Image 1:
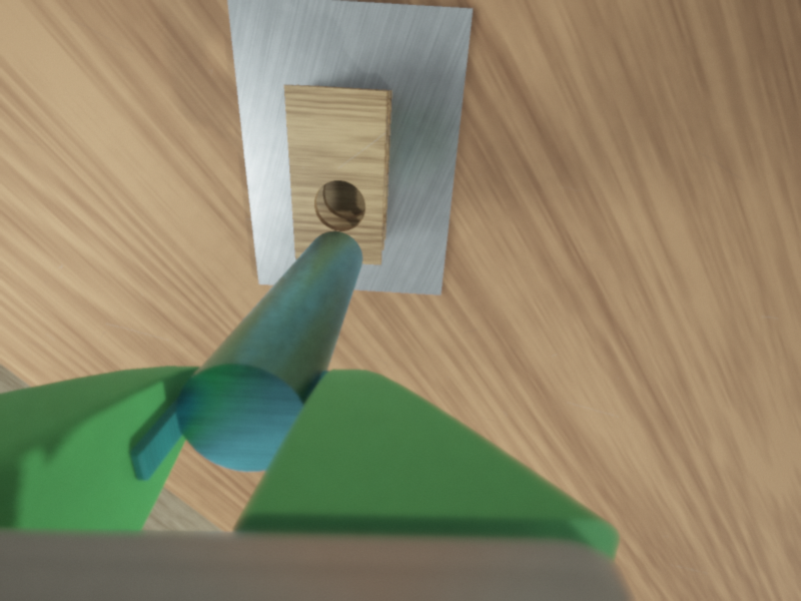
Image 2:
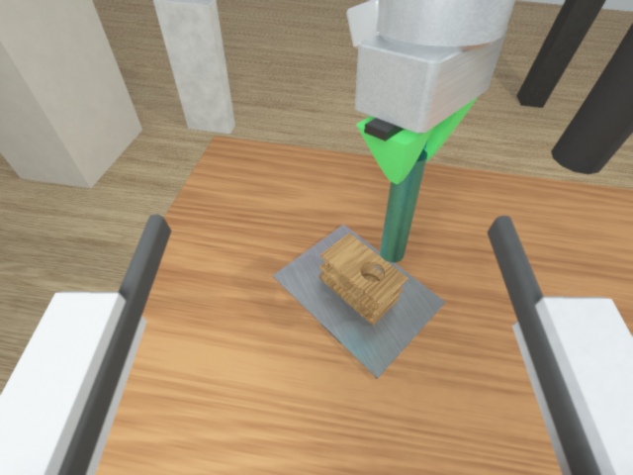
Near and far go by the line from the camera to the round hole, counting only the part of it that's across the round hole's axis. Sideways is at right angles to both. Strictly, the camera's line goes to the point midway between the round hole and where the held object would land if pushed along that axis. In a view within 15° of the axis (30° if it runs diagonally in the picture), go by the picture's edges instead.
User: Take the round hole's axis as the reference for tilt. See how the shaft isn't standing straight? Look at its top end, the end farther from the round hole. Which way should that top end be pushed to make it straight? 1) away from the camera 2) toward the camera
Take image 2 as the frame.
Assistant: 2
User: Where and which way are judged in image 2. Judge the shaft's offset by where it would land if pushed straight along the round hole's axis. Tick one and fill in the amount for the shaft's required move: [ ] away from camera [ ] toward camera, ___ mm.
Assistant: Away from camera, 1 mm
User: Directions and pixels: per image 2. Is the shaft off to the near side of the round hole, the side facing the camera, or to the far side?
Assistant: near
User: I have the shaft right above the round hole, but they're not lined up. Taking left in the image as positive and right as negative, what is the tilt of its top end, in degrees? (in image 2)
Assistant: 5.4°
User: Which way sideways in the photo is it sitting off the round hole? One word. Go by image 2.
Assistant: right
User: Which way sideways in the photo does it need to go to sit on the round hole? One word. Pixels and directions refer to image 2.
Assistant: left
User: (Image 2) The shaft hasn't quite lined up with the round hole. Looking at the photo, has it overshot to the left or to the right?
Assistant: It has overshot to the right.
